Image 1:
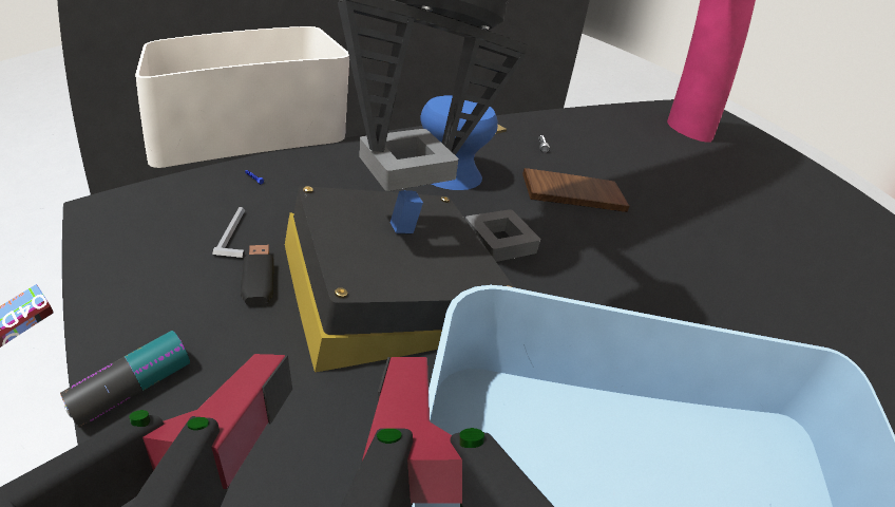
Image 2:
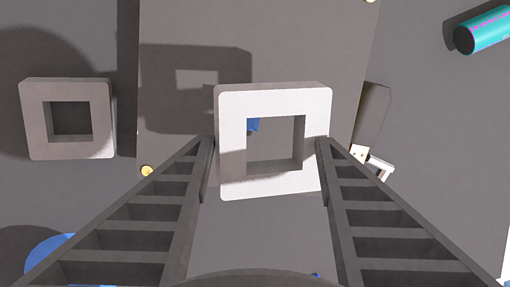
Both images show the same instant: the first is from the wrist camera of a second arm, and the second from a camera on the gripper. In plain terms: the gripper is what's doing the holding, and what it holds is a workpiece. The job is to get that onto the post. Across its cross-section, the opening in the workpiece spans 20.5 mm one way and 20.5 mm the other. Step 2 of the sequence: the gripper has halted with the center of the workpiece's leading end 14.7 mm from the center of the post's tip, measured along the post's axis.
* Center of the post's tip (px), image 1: x=412, y=193
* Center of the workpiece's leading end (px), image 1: x=406, y=167
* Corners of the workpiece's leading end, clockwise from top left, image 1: x=358, y=156, x=423, y=146, x=457, y=179, x=385, y=192
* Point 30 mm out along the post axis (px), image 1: x=427, y=143
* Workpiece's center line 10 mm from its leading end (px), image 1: x=407, y=150
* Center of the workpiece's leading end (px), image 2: x=266, y=134
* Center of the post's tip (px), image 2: x=246, y=118
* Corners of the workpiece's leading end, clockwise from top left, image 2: x=213, y=84, x=319, y=80, x=312, y=177, x=215, y=186
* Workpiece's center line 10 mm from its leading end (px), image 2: x=274, y=143
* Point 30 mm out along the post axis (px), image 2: x=248, y=144
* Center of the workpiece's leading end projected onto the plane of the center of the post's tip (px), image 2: x=264, y=122
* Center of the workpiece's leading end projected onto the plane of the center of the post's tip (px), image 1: x=399, y=192

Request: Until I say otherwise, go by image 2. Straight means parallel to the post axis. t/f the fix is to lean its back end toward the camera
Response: true

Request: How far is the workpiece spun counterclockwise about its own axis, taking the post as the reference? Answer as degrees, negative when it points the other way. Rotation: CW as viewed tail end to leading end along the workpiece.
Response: 6

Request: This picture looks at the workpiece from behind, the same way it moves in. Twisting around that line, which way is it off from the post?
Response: Counterclockwise.

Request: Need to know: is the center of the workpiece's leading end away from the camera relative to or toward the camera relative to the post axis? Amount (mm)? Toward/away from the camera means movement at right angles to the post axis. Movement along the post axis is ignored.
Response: Away, 2.5 mm

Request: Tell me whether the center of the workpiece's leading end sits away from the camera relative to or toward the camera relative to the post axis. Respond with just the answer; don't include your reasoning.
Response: Away

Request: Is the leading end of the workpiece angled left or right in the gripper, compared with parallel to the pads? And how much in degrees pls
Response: Left, 16 degrees

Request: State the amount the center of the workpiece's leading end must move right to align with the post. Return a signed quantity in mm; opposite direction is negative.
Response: -6.8

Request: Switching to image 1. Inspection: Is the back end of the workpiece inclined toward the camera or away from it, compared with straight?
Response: The back end is inclined 6° toward the camera.

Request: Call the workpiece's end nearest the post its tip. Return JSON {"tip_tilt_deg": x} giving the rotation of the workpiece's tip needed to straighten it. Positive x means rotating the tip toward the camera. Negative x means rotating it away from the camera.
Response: {"tip_tilt_deg": 6}
